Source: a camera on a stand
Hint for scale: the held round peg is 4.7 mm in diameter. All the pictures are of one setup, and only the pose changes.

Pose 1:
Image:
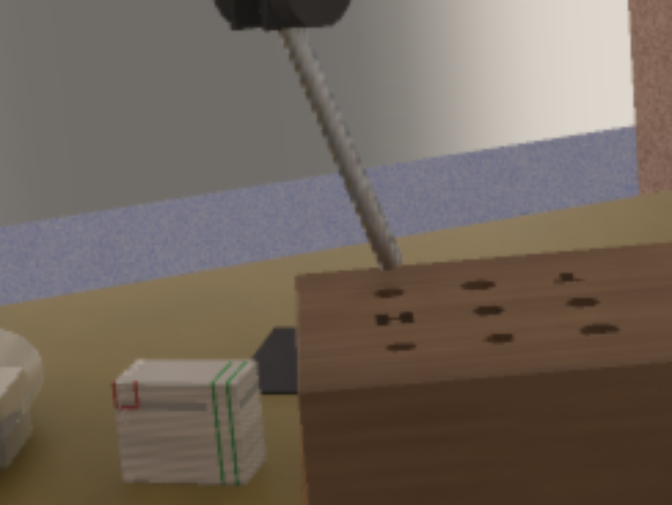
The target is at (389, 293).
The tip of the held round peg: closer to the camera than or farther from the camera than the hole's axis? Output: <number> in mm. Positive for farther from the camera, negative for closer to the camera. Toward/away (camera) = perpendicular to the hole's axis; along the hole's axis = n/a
9.6
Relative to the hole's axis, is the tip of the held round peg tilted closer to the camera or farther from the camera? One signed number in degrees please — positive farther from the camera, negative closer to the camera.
4.5
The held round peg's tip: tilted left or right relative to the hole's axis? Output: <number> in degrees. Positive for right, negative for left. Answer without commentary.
17.5
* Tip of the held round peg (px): (392, 264)
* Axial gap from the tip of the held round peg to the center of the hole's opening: 2.7 mm

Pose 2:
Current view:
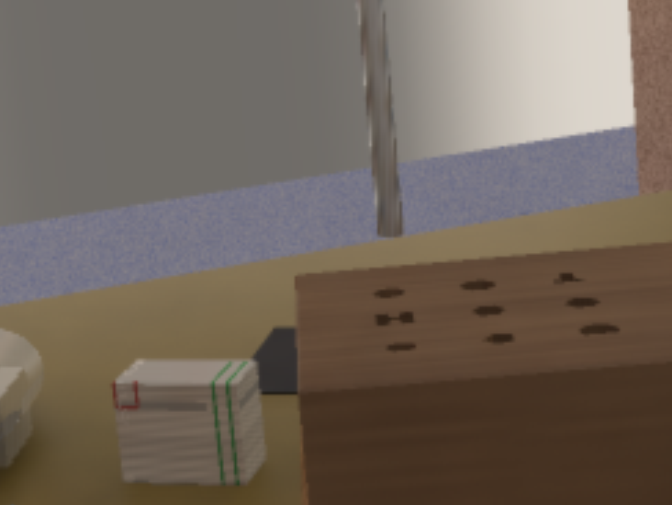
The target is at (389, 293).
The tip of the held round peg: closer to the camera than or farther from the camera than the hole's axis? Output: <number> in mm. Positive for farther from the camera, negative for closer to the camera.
-5.2
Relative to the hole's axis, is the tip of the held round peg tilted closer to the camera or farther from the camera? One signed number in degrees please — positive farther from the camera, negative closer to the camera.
3.0
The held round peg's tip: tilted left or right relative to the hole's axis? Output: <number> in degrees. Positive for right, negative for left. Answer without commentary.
0.3
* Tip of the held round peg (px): (391, 233)
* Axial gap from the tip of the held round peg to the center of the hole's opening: 12.4 mm

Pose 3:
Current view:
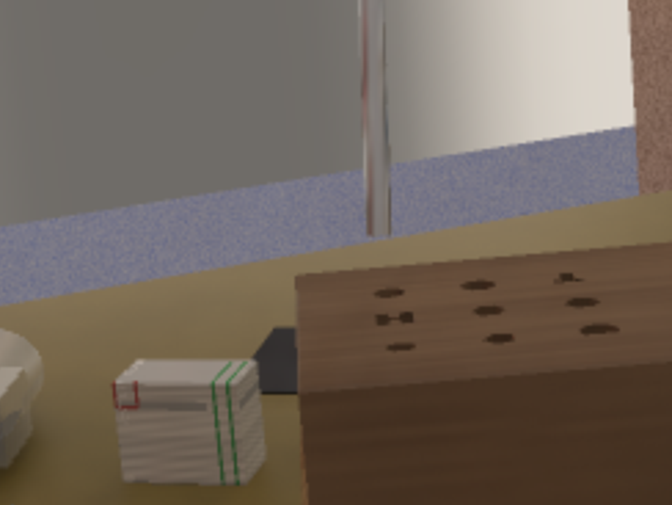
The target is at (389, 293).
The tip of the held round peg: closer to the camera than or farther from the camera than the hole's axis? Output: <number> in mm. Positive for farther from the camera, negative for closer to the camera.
0.8
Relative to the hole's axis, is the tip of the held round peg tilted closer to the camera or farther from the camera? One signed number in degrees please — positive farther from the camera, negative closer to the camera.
-9.5
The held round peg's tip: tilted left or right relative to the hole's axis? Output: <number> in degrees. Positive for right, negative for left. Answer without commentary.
-2.9
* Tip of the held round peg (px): (379, 235)
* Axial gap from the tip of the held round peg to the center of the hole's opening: 10.8 mm

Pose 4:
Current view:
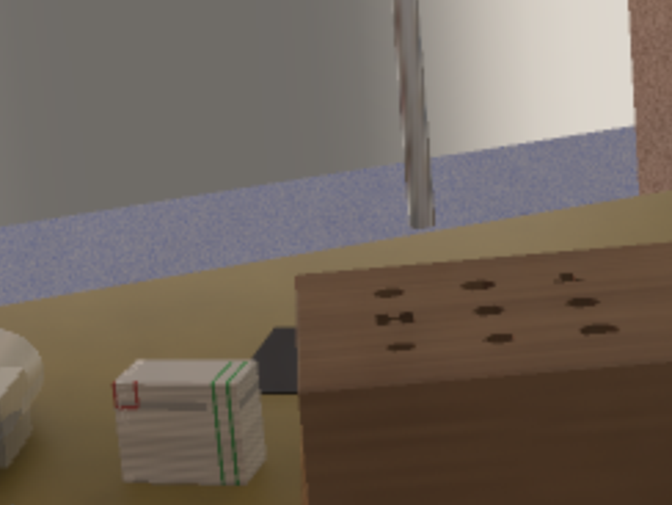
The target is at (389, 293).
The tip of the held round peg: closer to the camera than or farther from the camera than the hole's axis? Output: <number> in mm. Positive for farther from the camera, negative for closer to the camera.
-6.6
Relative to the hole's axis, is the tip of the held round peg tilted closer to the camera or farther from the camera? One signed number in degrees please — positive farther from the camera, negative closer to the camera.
0.0
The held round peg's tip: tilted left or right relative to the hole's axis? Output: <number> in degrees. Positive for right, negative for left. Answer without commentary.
0.0
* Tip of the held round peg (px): (422, 225)
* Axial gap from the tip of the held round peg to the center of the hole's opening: 13.9 mm

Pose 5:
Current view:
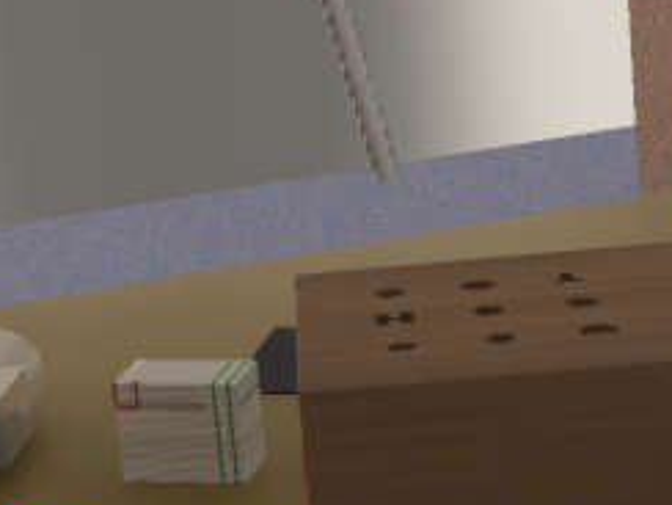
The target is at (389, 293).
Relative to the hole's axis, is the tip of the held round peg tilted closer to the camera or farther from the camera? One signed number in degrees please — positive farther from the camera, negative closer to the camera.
-7.9
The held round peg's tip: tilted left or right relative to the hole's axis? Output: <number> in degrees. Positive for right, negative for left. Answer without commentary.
12.0
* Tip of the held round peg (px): (388, 179)
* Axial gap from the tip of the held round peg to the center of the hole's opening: 21.4 mm

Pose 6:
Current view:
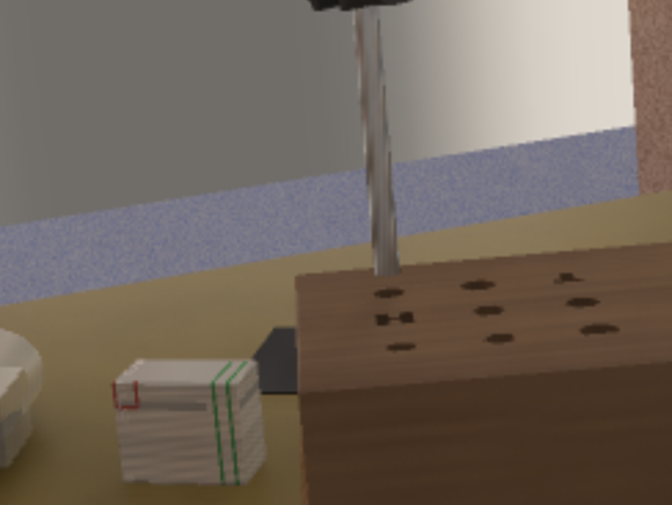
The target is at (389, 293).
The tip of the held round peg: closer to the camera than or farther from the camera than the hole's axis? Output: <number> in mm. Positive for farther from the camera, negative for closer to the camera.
0.0
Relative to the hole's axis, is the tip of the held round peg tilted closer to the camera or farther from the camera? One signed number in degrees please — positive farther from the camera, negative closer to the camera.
0.0
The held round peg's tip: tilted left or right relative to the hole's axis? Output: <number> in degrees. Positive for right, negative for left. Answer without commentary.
0.0
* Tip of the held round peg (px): (387, 273)
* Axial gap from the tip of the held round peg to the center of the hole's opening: 3.8 mm
